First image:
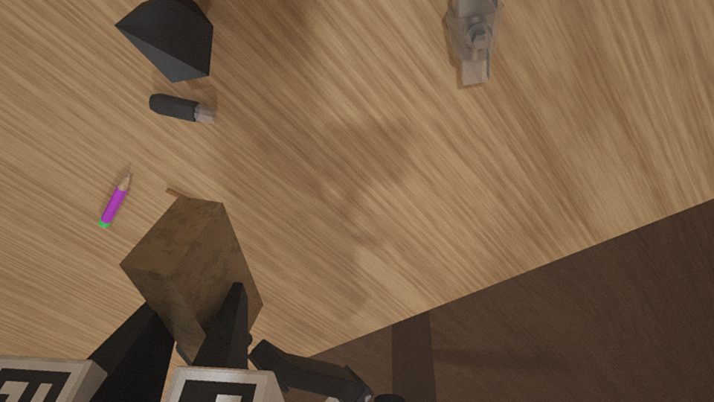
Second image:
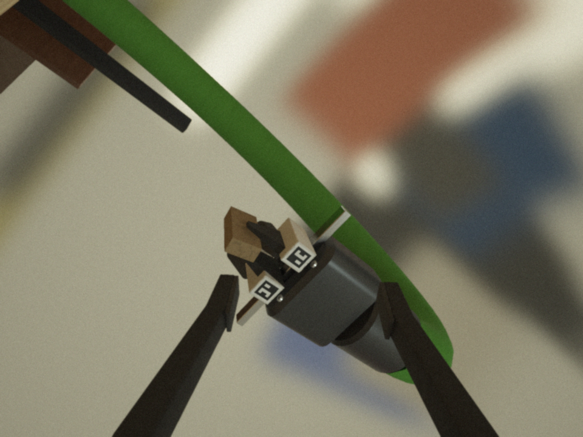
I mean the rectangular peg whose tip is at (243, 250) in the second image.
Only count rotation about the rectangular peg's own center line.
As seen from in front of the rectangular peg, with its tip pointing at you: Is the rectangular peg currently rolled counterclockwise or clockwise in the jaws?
Counterclockwise
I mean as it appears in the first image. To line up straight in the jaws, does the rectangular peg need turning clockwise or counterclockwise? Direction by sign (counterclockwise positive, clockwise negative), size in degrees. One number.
12
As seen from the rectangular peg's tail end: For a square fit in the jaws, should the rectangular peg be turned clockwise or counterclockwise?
Counterclockwise
